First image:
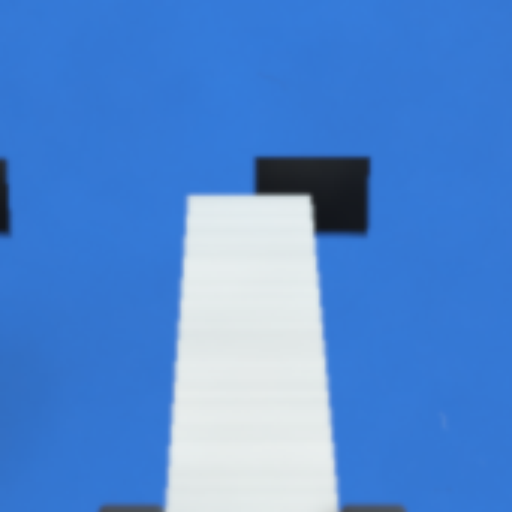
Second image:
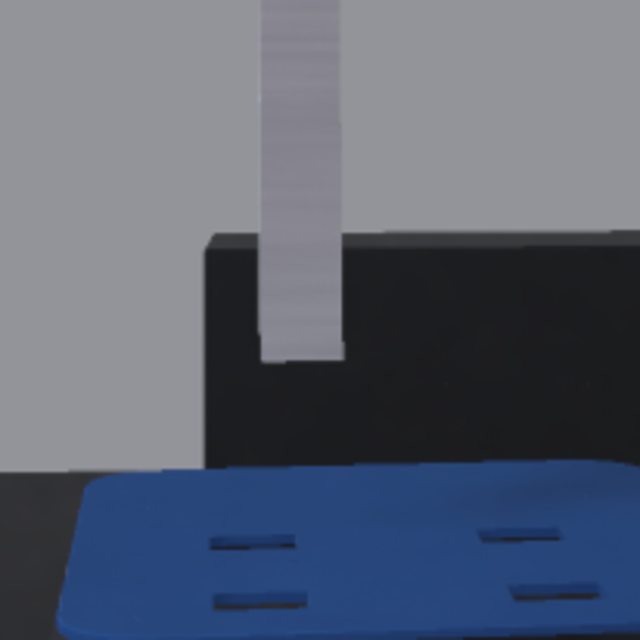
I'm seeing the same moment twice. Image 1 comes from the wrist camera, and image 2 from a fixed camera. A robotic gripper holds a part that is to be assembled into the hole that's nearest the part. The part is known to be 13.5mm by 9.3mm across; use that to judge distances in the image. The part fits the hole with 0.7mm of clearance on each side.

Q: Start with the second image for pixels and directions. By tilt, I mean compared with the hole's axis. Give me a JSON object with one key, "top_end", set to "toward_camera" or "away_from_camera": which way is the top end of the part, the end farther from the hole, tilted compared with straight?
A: {"top_end": "away_from_camera"}

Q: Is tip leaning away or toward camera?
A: toward

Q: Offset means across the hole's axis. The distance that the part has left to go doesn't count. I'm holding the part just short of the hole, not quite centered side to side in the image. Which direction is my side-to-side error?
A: Rightward.

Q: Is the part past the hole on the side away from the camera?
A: No

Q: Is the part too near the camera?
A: Yes
